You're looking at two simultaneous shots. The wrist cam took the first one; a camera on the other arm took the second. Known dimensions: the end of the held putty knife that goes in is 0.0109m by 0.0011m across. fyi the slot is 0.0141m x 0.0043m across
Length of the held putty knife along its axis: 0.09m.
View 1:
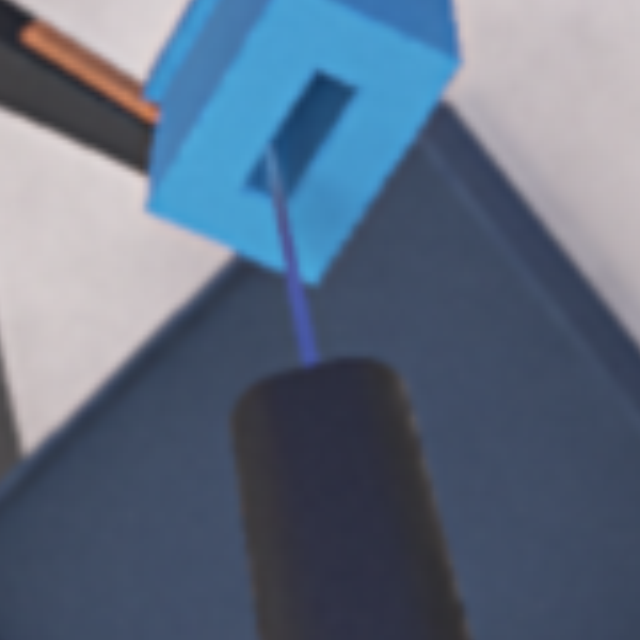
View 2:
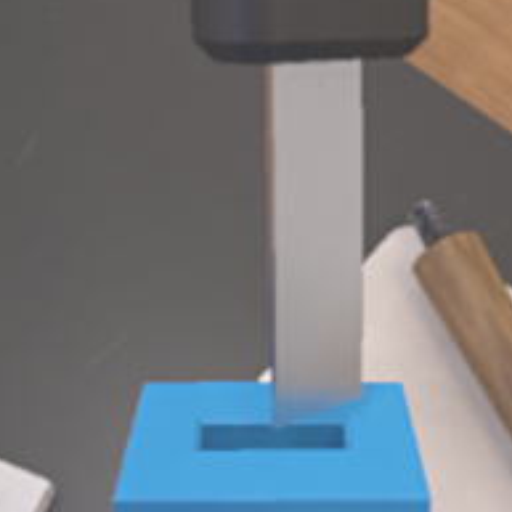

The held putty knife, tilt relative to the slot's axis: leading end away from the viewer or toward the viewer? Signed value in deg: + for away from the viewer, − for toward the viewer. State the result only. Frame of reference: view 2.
-8
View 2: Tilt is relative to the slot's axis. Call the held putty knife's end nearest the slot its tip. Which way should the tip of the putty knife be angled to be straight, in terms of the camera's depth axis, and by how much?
Away from the camera, 8°
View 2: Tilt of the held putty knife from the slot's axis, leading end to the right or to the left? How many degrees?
Right, 1°
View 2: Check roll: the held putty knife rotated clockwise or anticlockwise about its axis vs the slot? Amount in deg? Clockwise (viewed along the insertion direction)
Anticlockwise, 37°
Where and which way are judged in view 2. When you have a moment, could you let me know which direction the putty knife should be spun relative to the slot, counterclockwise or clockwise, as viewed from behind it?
Clockwise
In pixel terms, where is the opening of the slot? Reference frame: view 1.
(300, 141)
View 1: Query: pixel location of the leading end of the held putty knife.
(277, 190)
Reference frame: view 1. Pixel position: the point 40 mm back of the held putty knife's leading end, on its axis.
(342, 520)
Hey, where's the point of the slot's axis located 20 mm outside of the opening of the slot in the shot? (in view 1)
(298, 272)
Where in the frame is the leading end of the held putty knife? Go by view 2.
(318, 411)
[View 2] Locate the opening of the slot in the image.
(273, 432)
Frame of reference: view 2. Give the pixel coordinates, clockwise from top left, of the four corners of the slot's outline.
(202, 419), (343, 418), (347, 446), (198, 446)
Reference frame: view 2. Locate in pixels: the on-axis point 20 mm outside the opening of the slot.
(274, 237)
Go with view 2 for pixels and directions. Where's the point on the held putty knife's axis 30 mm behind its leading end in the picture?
(315, 102)
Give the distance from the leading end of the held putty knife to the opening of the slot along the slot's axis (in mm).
2.3 mm
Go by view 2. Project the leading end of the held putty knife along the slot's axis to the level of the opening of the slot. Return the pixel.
(318, 432)
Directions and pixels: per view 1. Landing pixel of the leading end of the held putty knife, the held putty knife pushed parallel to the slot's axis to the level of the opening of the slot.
(277, 176)
